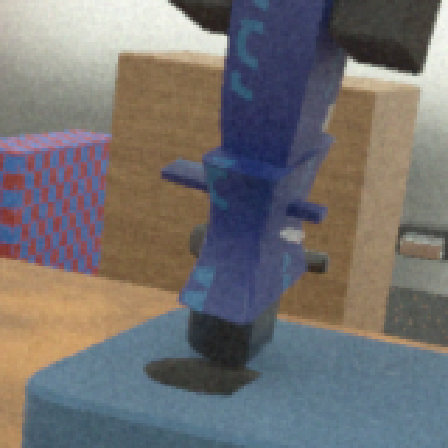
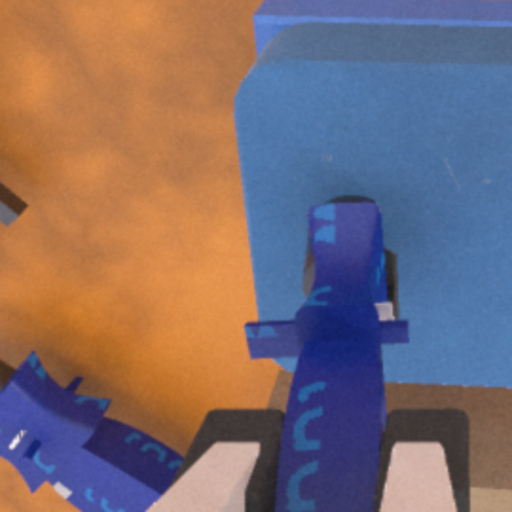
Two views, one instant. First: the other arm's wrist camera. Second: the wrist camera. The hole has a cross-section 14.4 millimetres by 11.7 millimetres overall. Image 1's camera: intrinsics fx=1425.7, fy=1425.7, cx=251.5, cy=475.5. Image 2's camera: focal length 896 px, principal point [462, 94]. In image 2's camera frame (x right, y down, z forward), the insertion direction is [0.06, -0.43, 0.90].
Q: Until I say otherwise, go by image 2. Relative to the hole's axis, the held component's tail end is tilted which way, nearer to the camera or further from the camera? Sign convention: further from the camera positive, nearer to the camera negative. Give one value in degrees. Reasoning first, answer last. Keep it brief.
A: Tip at [352, 226]
30 mm back along its center line: [342, 397]
If it were straight, that would be at [310, 370]
The difference has a component of 21.6 px further from the camera
At about 6.32 px/mm, that's 21.6 / 6.32 = 3.4 mm
Its tail end leans asin(3.4 / 30) = 7° that way, so its tip points nearer to the camera
Answer: +7
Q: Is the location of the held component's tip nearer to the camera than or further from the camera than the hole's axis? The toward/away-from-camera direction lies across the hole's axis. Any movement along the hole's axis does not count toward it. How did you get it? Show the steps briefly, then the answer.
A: Image 2: tip at [352, 226], hole at [364, 285]
Image 1: tip at [233, 346], hole at [207, 376]
Let g be the gap along the axis, d the offset away from image 2's camera, and s the offset to the right in image 2
s ≈ -4.1 mm
In image 2 it looks -7.9 mm out along the axis: 0.63 g + 0.78 d + 0.02 s = -7.9
In image 1 it looks 4.2 mm out along the axis: 0.96 g - 0.22 d - 0.15 s = 4.2
Solving: g = 1.2 mm, d = -11.0 mm
Answer: Nearer
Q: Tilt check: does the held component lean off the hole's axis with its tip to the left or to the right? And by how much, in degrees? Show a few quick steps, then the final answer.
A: Tip at [352, 226]
30 mm back along its center line: [342, 397]
If it were straight, that would be at [310, 370]
The difference has a component of 37.8 px to the right
At about 8.46 px/mm, that's 37.8 / 8.46 = 4.5 mm
Its tail end leans asin(4.5 / 30) = 9° that way, so its tip points to the left
Answer: Left, 9 degrees
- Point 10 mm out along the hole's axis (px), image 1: [217, 296]
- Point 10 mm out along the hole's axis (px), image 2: [354, 328]
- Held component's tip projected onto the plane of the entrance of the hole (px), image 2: [354, 221]
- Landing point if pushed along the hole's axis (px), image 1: [231, 355]
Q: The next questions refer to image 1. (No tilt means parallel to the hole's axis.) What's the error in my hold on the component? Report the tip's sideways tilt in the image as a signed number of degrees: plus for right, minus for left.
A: -4°
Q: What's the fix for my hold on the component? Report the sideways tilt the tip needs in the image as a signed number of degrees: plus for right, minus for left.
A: 4°
